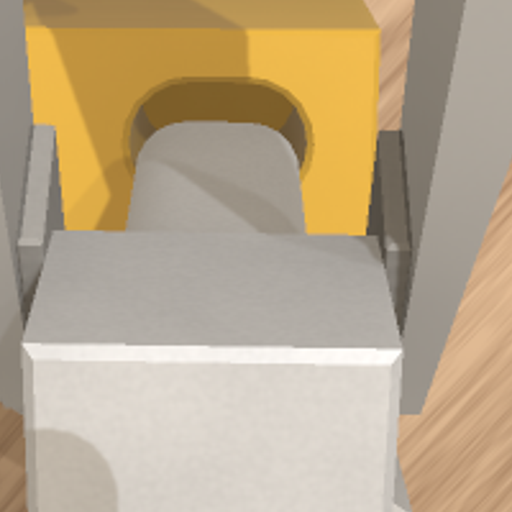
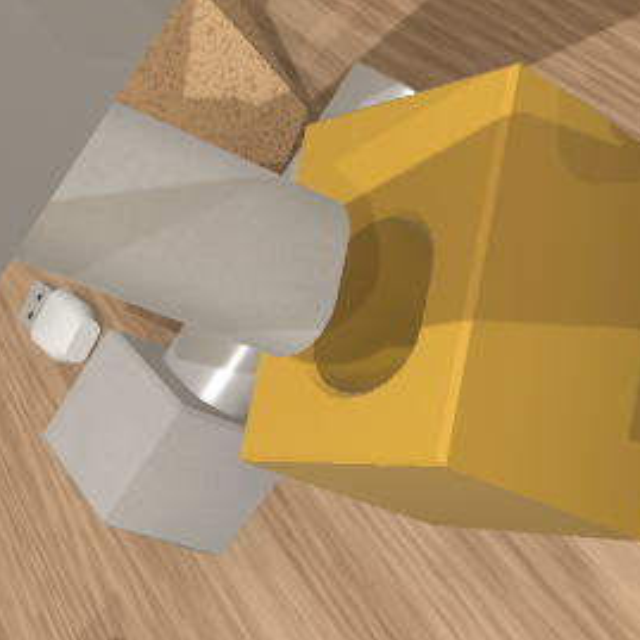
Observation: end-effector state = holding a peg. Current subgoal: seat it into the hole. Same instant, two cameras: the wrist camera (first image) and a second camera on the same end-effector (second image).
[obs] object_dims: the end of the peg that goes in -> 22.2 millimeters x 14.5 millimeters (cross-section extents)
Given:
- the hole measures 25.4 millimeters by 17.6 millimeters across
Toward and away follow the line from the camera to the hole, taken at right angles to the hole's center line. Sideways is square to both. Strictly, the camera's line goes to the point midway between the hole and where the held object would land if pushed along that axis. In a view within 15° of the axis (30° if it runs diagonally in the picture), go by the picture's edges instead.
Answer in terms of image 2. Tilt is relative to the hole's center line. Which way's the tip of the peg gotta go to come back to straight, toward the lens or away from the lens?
Away
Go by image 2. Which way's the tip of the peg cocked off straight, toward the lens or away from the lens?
Toward
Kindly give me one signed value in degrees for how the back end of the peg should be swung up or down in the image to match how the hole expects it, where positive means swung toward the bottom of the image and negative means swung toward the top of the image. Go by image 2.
-2°
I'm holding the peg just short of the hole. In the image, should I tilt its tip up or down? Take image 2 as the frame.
Down
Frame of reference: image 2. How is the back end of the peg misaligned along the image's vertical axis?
Tilted down
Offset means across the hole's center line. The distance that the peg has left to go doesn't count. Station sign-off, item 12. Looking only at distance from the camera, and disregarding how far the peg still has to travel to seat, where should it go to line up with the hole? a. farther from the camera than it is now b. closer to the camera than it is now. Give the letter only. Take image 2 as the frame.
b
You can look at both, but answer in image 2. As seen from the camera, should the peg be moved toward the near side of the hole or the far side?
near
